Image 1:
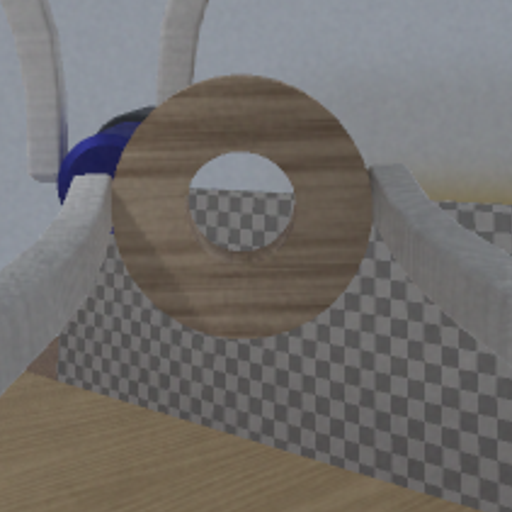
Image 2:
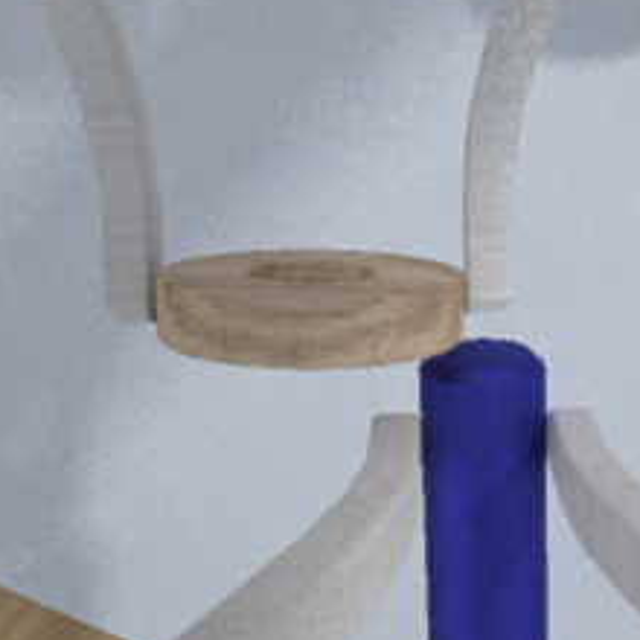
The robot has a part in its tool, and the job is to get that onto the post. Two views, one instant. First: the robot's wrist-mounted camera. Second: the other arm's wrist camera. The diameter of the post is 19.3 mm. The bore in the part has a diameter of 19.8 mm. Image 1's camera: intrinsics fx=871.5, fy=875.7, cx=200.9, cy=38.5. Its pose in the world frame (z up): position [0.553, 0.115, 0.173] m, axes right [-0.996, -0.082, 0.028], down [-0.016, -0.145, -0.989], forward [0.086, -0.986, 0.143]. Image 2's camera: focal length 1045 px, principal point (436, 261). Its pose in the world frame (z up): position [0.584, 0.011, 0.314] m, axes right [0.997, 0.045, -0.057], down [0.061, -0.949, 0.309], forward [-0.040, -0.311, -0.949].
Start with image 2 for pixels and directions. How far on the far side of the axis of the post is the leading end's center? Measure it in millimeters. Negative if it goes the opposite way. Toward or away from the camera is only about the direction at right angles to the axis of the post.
4.1
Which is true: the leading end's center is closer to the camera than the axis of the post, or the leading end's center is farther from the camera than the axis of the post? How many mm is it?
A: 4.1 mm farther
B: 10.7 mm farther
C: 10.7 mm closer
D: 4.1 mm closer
A
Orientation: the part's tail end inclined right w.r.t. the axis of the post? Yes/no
Yes
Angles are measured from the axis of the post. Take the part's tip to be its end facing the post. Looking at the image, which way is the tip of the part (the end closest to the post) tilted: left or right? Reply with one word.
left
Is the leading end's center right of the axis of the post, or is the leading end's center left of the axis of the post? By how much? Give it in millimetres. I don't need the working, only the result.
Left, 25.4 mm
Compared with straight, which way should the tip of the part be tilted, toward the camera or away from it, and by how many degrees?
Away from the camera, 3.5°
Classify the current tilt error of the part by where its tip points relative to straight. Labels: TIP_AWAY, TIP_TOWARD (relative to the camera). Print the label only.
TIP_TOWARD
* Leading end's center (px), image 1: (241, 198)
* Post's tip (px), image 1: (105, 185)
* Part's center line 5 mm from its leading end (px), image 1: (241, 203)
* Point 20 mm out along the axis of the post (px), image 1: (92, 198)
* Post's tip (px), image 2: (481, 352)
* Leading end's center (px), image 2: (312, 331)
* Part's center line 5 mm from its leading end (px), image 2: (313, 299)
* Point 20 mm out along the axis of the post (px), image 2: (478, 222)
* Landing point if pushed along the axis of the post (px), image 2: (314, 352)
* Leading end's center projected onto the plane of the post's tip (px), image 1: (240, 195)
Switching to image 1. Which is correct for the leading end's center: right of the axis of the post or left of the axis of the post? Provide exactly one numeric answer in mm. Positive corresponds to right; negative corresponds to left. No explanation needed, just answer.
25.7
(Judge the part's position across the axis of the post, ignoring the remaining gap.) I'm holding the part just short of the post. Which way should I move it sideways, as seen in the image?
Left.
